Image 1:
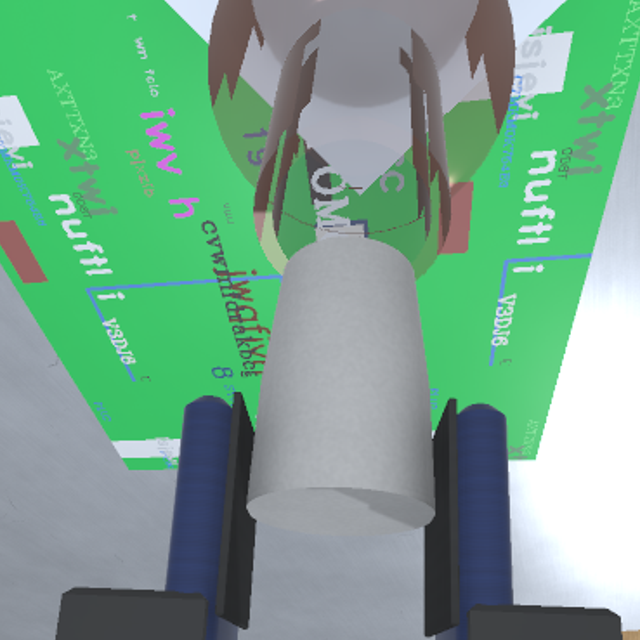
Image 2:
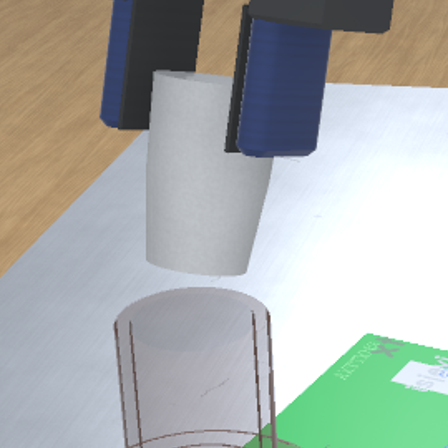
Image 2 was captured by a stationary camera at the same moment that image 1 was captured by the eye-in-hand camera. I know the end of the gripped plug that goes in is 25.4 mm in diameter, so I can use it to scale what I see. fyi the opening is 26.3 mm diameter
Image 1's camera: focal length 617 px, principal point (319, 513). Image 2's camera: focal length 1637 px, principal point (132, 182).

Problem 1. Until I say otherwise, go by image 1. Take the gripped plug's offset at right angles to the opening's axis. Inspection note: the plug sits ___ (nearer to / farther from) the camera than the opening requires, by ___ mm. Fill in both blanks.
Farther from, 3 mm

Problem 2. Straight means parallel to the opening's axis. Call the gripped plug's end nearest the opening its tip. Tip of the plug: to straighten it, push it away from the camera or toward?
Away
